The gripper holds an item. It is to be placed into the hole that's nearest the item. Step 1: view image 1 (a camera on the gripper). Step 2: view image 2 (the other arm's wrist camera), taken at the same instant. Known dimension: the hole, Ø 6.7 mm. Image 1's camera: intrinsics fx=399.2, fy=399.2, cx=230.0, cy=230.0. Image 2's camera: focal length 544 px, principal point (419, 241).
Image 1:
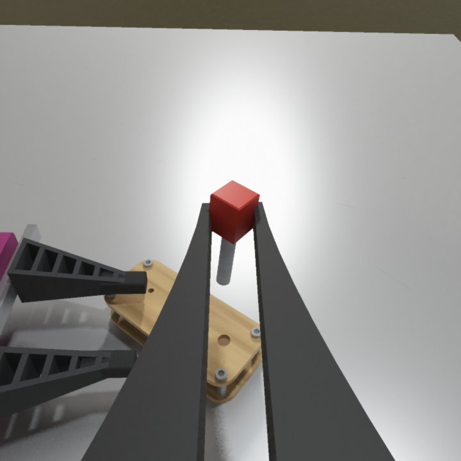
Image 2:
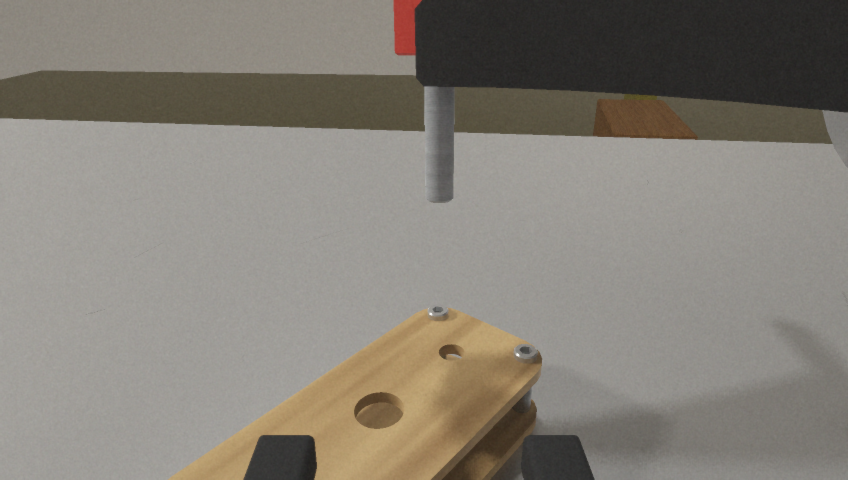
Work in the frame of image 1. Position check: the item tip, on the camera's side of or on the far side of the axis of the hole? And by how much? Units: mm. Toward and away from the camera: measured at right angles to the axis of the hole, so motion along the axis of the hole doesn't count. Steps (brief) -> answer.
Image 1: lower end at (223, 280), hole at (223, 340)
Image 2: lower end at (439, 200), hole at (451, 352)
Let g be the gap along the axis, d the offset away from image 1's camera, and s the offset to the right in image 1
s ≈ 0.9 mm
In image 1 it looks 25.3 mm out along the axis: 0.54 g + 0.84 d = 25.3
In image 2 it looks 33.5 mm out along the axis: 0.78 g - 0.04 d + 0.62 s = 33.5
Solving: g = 42.4 mm, d = 2.9 mm
Final answer: Far side, 2.9 mm
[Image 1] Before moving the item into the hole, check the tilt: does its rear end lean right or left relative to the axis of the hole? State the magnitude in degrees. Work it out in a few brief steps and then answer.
Lower end at (223, 280)
30 mm back along its center line: (230, 230)
If it were straight, that would be at (220, 230)
The difference has a component of 9.4 px right
At about 2.56 px/mm, that's 9.4 / 2.56 = 3.7 mm
Its rear end leans asin(3.7 / 30) = 7° that way, so its lower end points left
Final answer: Right, 7°
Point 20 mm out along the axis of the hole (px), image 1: (222, 316)
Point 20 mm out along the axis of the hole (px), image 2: (452, 286)
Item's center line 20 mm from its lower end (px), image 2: (439, 109)
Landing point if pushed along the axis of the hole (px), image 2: (439, 350)
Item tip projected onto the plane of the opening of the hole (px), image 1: (225, 335)
